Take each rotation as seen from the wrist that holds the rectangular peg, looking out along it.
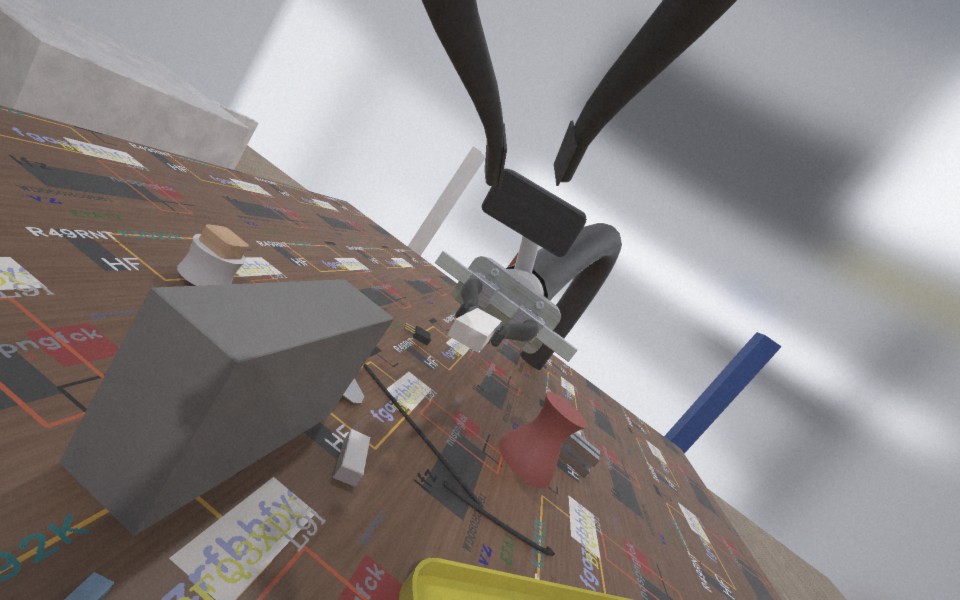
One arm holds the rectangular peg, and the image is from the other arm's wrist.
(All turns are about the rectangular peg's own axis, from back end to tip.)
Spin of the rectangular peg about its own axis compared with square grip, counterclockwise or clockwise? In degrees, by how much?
8.2° clockwise
